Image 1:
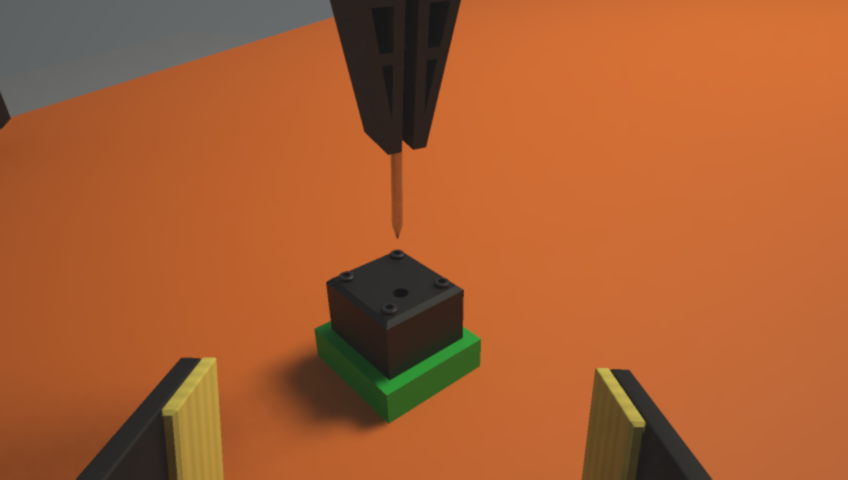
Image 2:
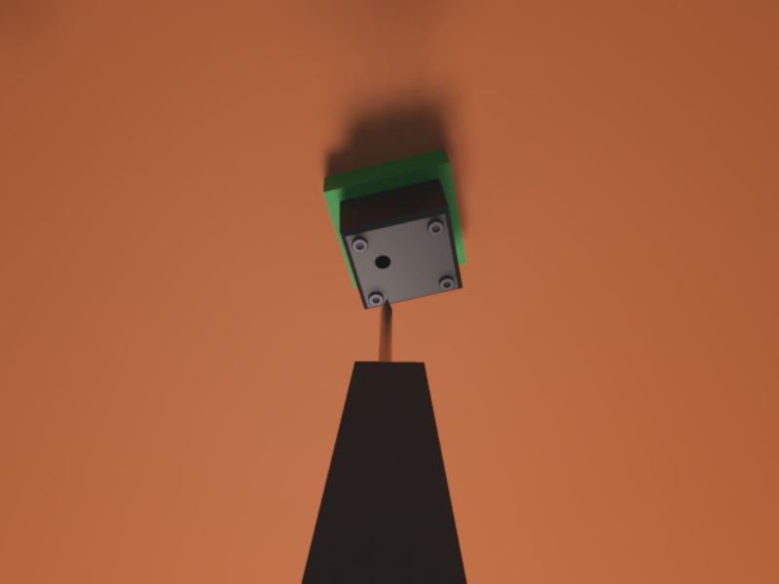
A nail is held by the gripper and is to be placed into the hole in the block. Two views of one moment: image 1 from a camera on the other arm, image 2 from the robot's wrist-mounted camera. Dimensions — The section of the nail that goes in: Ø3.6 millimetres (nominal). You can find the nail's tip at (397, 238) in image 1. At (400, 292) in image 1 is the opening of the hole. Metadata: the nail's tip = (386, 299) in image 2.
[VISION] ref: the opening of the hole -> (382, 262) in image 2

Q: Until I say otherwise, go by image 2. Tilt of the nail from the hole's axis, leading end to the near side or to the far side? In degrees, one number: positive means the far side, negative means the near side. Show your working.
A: Leading end at (386, 299)
20 mm back along its center line: (385, 342)
If it were straight, that would be at (391, 342)
The difference has a component of 0.7 px to the near side
At about 2.73 px/mm, that's 0.7 / 2.73 = 0.3 mm
Its rear end leans asin(0.3 / 20) = 1° that way, so its leading end points to the far side
So: 1

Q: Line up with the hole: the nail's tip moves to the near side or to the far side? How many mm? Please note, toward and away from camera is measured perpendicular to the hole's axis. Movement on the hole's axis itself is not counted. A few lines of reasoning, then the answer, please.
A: Image 2: leading end at (386, 299), hole at (382, 262)
Image 1: leading end at (397, 238), hole at (400, 292)
Let g be the gap along the axis, d the offset away from image 2's camera, and s the offset to the right in image 2
s ≈ 0.0 mm
In image 2 it looks 11.5 mm out along the axis: 0.54 g + 0.84 d = 11.5
In image 1 it looks 17.7 mm out along the axis: 0.82 g + 0.28 d + 0.5 s = 17.7
Solving: g = 21.7 mm, d = -0.2 mm
So: far side, 0.2 mm

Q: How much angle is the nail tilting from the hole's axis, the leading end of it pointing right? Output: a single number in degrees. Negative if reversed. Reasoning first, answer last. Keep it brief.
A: Leading end at (386, 299)
20 mm back along its center line: (385, 342)
If it were straight, that would be at (391, 342)
The difference has a component of 5.8 px left
At about 3.61 px/mm, that's 5.8 / 3.61 = 1.6 mm
Its rear end leans asin(1.6 / 20) = 5° that way, so its leading end points right
So: 5

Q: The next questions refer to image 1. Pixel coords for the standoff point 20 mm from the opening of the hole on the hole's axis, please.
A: (398, 242)

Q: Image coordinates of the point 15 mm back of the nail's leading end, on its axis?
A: (397, 198)

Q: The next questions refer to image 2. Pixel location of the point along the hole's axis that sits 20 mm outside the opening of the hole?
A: (386, 296)

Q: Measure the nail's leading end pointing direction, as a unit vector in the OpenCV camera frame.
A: [0.01, -0.58, 0.82]

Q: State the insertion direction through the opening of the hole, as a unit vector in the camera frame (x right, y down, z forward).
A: [-0.07, -0.58, 0.81]

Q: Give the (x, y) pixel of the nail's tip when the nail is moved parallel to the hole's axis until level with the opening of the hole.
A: (382, 261)

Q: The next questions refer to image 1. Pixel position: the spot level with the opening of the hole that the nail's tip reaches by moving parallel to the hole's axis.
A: (400, 293)
